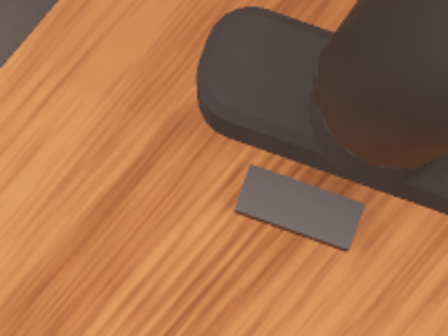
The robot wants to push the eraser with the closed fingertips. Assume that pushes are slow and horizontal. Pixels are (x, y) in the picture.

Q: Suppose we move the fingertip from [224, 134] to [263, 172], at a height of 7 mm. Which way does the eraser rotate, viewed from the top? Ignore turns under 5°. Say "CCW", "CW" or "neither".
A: neither
